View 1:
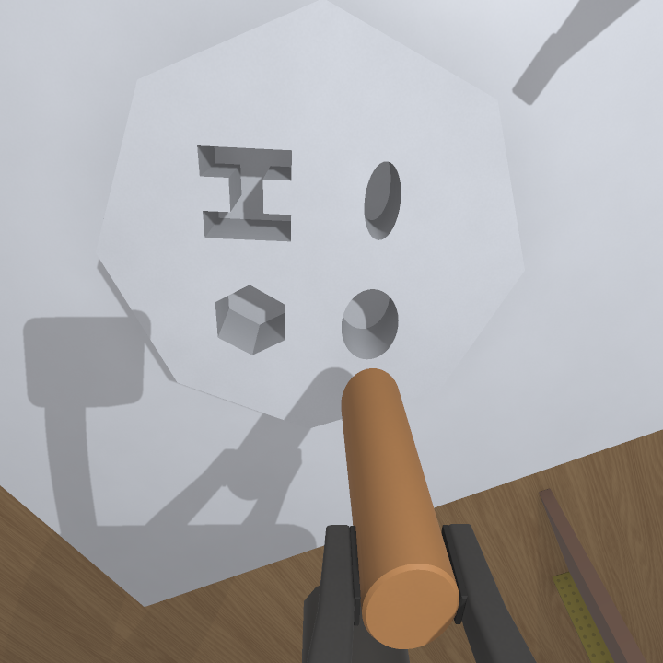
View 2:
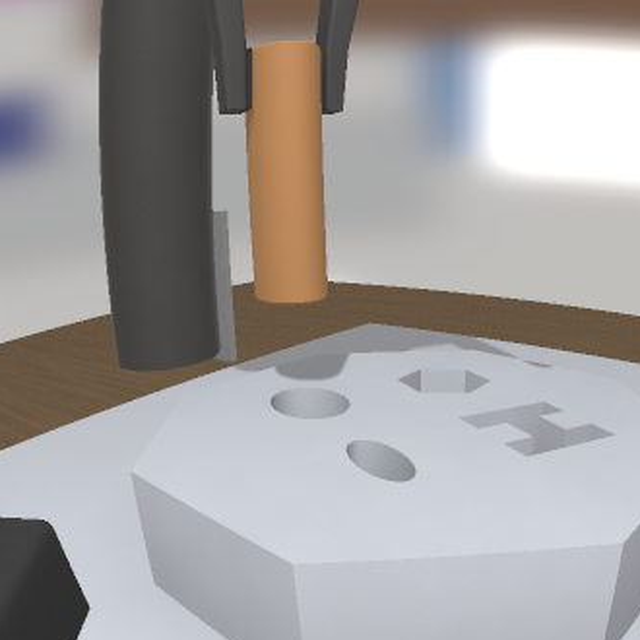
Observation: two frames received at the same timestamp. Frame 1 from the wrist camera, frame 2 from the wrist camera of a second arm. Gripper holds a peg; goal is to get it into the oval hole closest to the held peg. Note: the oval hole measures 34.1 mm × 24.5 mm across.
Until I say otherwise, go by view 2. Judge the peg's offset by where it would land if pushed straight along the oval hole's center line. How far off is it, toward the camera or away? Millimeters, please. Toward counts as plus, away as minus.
-16.6 mm
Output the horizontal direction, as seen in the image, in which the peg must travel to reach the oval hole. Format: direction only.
right
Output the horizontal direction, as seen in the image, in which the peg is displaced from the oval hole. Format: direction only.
left
